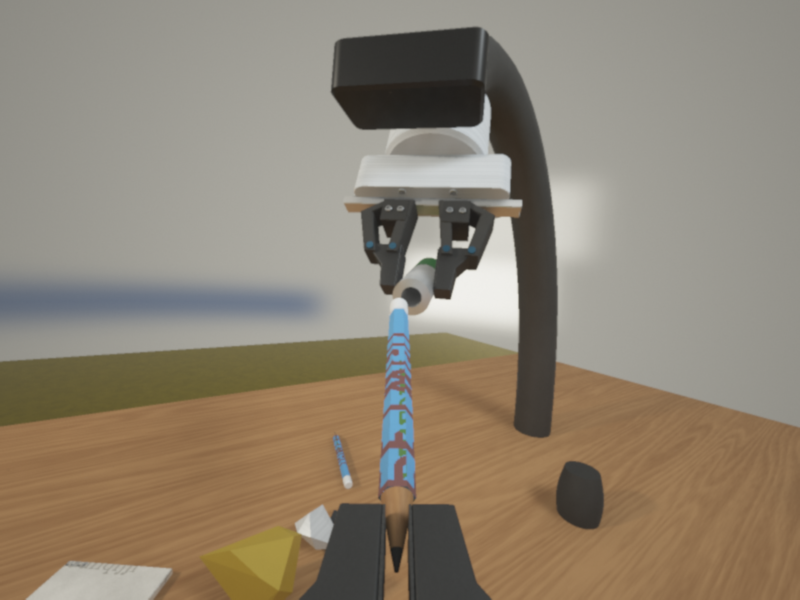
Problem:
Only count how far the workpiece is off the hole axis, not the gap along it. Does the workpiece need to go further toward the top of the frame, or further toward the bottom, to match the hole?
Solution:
Further toward the top
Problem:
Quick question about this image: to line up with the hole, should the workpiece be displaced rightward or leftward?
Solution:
It should be displaced rightward.
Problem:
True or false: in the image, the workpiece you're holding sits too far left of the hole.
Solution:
True
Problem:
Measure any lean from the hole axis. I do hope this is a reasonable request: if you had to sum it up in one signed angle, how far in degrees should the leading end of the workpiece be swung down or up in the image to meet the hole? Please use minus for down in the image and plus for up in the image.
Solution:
-7°
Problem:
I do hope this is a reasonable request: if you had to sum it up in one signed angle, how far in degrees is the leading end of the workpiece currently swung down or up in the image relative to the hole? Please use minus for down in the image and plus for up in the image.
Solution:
+7°
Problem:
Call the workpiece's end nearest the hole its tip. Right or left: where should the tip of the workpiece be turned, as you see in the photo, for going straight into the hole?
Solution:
right
